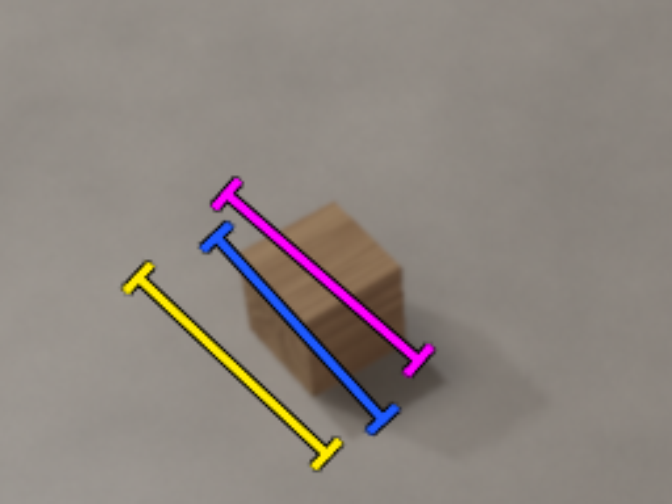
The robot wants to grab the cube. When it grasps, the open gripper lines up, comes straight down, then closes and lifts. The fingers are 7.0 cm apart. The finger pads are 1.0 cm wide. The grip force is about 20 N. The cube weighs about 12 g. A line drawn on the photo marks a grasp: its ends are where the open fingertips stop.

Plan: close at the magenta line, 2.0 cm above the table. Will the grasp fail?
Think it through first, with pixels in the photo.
Open fingertips: (226, 194) and (418, 360)
Way in: clear.
The fingers overlap it by 0.7 cm from their tips.
Width at the pads: 2.6 cm
Once gripped, the pads press on it head-on.
Weight: about 12 g
Center of mass: (323, 298), 0.1 cm horizontally from the middle of where it's gripped
The pads can hold that.
Answer: No
